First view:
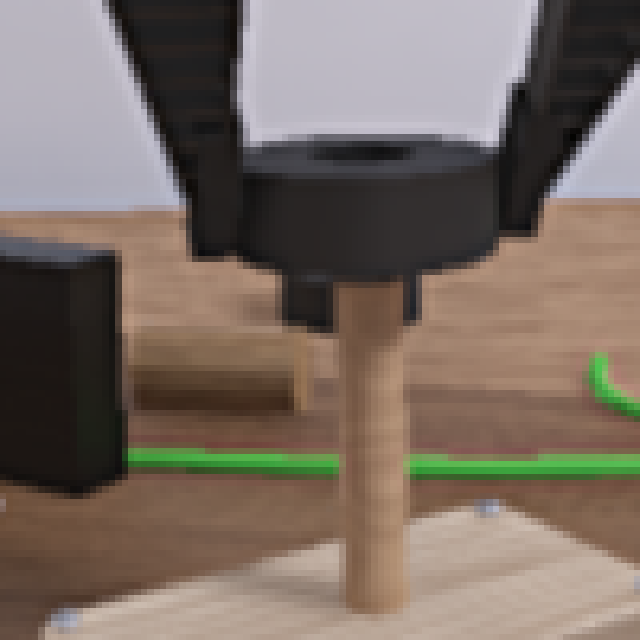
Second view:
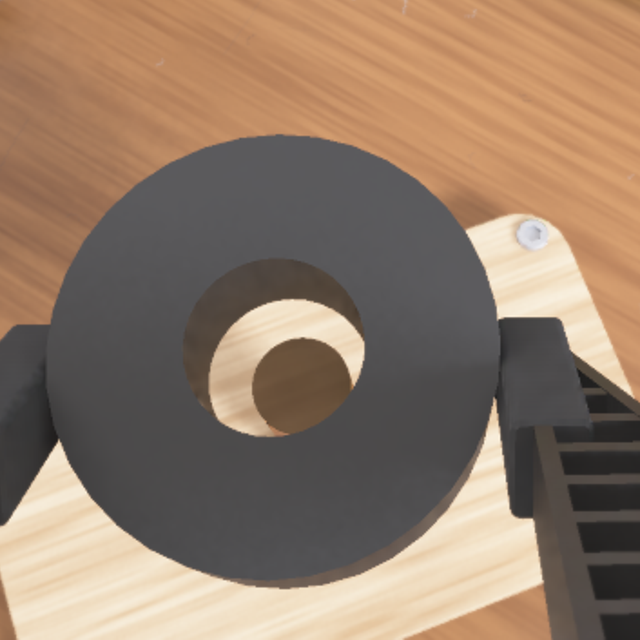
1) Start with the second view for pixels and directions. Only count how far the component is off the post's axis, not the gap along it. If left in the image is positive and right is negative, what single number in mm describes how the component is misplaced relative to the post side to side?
+1 mm
